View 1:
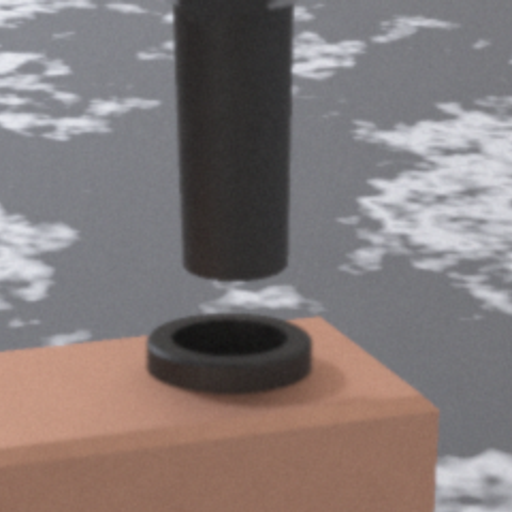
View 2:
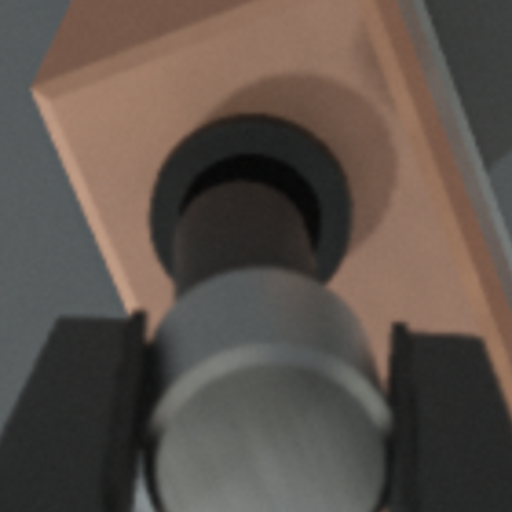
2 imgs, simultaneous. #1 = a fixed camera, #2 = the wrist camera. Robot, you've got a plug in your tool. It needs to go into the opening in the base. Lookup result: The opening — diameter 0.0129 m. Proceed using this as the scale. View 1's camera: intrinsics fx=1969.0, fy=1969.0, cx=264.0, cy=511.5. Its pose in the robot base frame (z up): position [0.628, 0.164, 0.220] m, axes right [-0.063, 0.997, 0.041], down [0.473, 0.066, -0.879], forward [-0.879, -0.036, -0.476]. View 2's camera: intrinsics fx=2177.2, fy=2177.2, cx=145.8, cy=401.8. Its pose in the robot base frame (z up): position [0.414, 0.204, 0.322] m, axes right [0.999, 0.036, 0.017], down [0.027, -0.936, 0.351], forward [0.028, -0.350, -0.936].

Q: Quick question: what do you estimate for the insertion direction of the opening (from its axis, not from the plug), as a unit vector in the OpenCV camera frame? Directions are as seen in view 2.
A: [0.07, -0.38, 0.92]

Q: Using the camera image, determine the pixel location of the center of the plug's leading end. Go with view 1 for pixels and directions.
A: (235, 262)

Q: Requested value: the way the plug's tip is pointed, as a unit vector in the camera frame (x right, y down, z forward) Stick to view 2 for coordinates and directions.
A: [0.00, -0.39, 0.92]

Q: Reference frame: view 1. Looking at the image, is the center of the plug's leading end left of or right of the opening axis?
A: Right

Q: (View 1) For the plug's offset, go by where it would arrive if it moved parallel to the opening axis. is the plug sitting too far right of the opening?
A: yes

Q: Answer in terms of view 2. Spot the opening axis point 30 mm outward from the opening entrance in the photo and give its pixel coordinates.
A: (240, 342)

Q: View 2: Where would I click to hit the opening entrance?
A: (250, 223)

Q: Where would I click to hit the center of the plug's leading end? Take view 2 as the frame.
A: (240, 245)

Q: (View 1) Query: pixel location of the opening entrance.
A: (229, 337)

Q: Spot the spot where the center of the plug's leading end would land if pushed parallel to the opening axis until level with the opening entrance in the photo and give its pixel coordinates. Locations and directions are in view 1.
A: (235, 335)

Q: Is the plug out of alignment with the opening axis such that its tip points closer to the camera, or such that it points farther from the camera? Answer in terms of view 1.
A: Farther

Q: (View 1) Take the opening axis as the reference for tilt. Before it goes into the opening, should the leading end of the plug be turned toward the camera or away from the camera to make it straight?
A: toward

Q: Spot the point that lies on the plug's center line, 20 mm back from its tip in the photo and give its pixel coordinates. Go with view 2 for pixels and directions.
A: (252, 329)

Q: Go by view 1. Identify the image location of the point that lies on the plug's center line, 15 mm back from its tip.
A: (234, 128)

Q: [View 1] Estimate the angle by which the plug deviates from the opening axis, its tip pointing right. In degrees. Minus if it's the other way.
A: 1

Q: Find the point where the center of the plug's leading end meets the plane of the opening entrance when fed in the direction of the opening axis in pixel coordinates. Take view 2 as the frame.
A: (243, 216)

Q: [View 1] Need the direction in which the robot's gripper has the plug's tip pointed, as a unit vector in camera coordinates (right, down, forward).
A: [0.00, 0.89, 0.46]

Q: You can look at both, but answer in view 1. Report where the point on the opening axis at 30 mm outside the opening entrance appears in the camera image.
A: (229, 62)
